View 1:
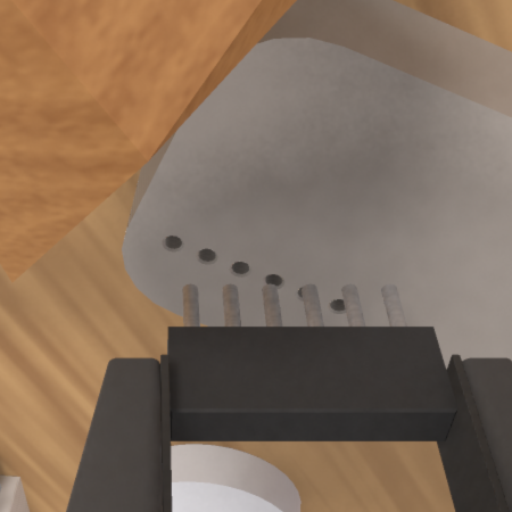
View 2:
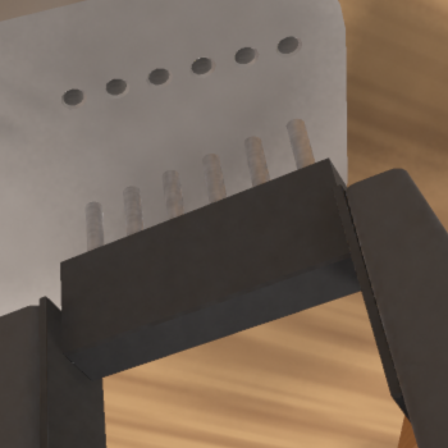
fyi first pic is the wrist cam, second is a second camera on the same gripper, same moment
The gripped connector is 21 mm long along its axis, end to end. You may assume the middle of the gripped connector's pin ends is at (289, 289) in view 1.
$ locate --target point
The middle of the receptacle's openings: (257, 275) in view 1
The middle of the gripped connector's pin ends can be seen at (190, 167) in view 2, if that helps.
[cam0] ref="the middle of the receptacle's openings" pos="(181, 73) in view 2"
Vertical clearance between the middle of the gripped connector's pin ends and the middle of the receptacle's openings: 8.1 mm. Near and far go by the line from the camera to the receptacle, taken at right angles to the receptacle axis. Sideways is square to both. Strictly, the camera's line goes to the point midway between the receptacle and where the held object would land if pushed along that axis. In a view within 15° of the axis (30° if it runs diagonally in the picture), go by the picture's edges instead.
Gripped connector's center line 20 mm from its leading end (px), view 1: (309, 418)
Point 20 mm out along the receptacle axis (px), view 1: (247, 389)
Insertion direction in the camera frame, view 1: [0.14, -0.67, 0.73]
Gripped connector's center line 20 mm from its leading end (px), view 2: (213, 313)
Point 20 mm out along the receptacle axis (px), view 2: (228, 192)
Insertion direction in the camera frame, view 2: [-0.12, -0.63, 0.77]
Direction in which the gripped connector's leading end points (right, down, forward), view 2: [0.00, -0.68, 0.73]
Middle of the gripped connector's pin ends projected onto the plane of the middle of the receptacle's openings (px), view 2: (174, 122)
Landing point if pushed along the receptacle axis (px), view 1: (291, 246)

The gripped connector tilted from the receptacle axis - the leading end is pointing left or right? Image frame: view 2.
Right

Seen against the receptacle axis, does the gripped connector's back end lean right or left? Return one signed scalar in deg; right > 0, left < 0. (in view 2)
-8.1

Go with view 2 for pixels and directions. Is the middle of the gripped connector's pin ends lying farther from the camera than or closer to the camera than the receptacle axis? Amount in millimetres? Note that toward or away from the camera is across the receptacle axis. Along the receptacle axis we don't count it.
Farther, 6.9 mm

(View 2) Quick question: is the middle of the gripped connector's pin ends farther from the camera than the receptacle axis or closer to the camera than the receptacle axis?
Farther

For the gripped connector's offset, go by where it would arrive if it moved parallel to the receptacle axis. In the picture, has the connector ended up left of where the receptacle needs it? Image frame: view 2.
Yes

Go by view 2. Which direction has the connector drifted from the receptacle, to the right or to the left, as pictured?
It has drifted to the left.

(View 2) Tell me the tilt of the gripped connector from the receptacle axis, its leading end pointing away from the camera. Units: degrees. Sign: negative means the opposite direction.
-1.3

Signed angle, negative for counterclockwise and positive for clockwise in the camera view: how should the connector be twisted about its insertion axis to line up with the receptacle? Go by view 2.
20.6°

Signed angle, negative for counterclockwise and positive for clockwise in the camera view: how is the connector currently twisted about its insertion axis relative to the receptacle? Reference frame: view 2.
-20.6°
